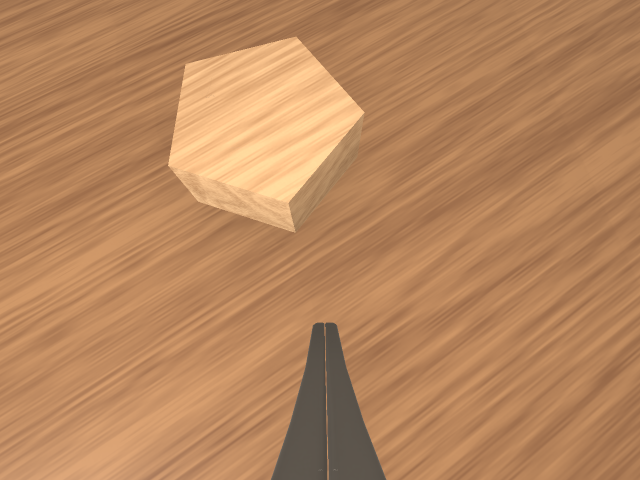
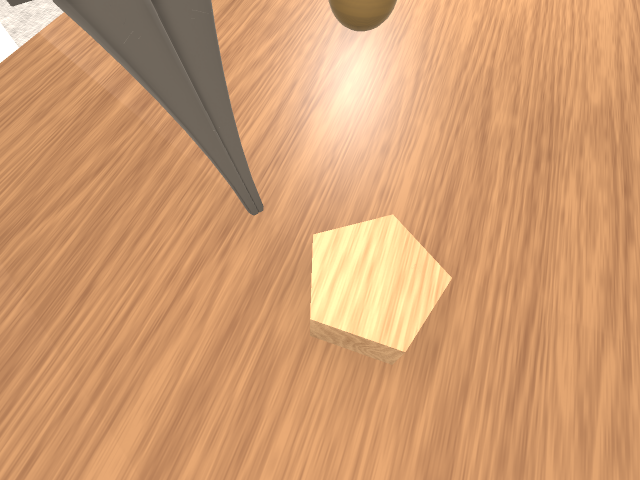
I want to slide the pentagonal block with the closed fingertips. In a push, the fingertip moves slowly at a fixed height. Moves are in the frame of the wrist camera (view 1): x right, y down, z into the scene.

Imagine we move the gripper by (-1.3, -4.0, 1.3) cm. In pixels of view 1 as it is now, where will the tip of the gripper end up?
(284, 197)

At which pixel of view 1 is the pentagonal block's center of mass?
(267, 136)

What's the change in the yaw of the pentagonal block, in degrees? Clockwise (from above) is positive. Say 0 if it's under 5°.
0

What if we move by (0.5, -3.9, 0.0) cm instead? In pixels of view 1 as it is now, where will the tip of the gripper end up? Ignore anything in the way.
(341, 195)

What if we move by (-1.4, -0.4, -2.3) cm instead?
(263, 338)
